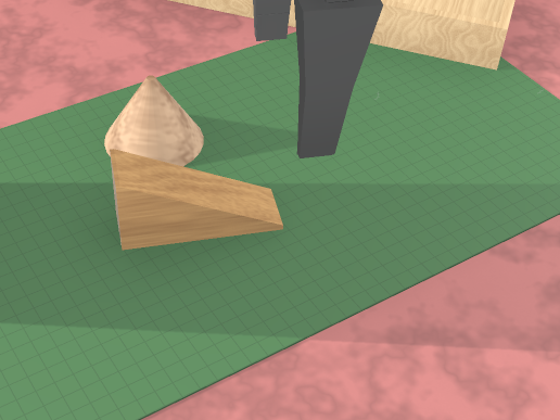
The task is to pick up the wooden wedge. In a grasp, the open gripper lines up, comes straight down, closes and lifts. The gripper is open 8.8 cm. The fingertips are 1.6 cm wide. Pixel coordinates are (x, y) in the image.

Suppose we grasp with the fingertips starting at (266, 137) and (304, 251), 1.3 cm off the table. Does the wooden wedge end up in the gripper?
No.
